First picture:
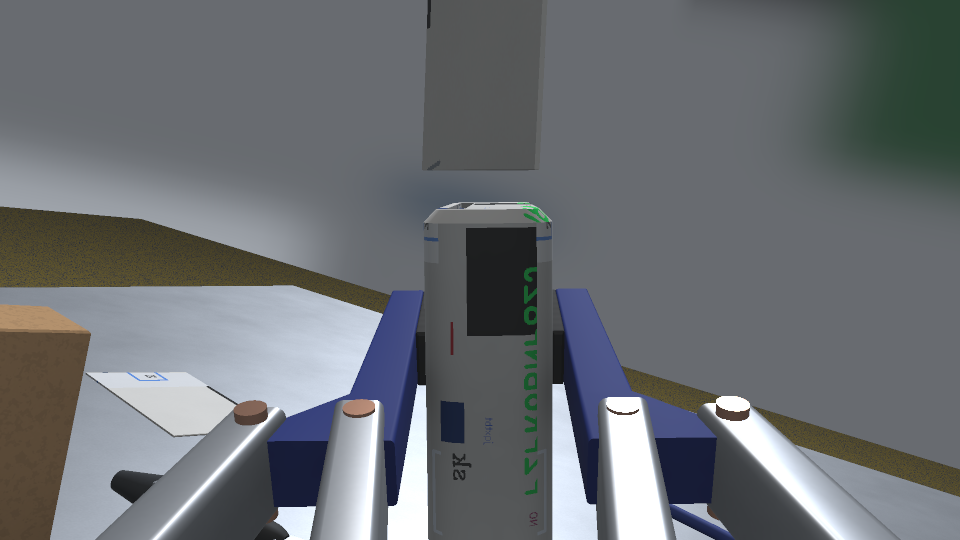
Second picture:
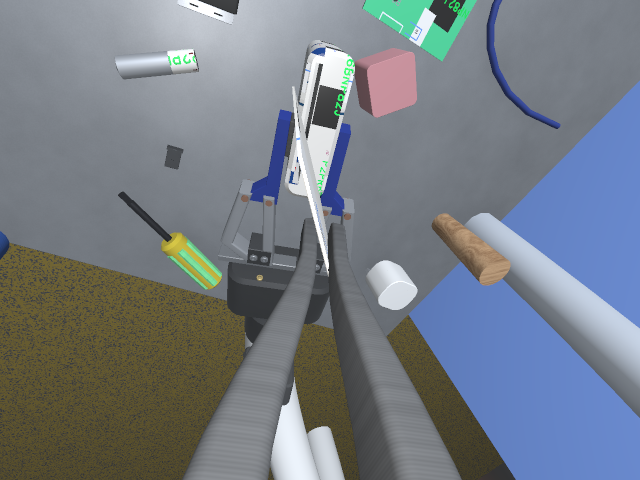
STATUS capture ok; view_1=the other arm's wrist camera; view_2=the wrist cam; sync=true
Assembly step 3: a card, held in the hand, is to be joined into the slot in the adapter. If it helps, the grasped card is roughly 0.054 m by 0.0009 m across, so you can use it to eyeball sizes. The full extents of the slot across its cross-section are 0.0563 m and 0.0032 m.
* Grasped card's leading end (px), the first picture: (471, 170)
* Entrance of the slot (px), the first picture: (463, 205)
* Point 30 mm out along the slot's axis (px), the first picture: (461, 52)
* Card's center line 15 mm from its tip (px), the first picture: (475, 90)
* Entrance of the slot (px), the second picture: (306, 129)
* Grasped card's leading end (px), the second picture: (307, 148)
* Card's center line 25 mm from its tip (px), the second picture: (310, 168)
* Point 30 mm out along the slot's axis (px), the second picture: (306, 149)
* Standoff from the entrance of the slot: 6.8 mm
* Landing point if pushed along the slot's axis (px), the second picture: (307, 143)
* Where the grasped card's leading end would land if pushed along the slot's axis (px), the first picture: (472, 205)

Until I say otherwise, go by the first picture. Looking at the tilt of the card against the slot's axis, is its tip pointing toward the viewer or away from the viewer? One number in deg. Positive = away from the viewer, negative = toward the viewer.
0

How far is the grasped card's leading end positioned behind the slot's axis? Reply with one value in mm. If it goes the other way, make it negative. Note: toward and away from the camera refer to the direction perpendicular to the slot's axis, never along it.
-6.6

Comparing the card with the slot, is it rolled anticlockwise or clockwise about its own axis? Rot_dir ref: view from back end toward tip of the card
Anticlockwise

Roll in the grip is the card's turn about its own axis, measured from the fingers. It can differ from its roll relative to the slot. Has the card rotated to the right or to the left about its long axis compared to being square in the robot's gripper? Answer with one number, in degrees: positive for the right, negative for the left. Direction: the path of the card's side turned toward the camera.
25
